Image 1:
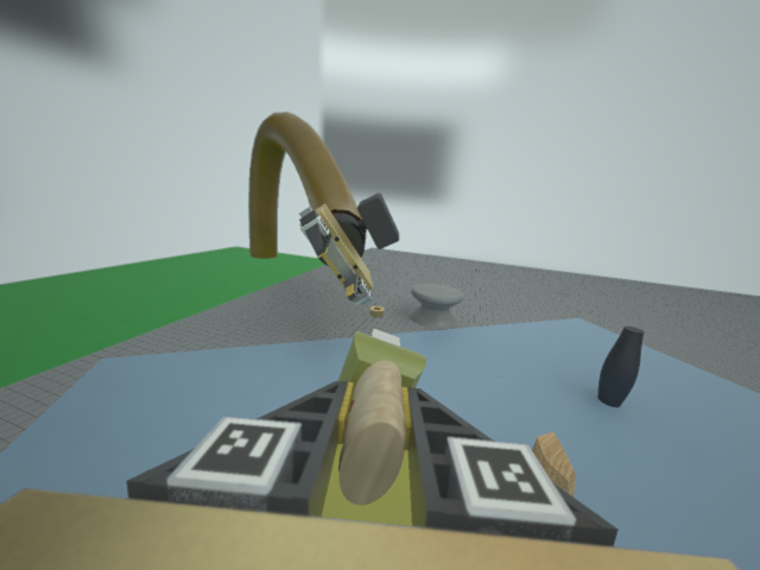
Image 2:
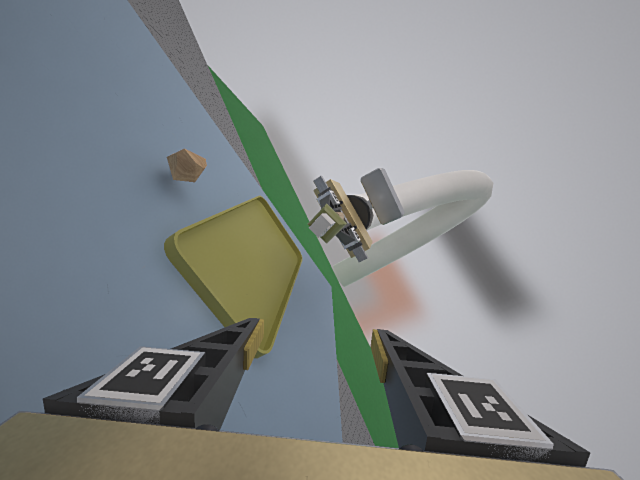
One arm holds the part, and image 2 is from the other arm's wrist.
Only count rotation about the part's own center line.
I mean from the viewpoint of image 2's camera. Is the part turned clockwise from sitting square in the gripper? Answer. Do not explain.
No
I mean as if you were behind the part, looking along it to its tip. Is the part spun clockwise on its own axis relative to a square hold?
Yes
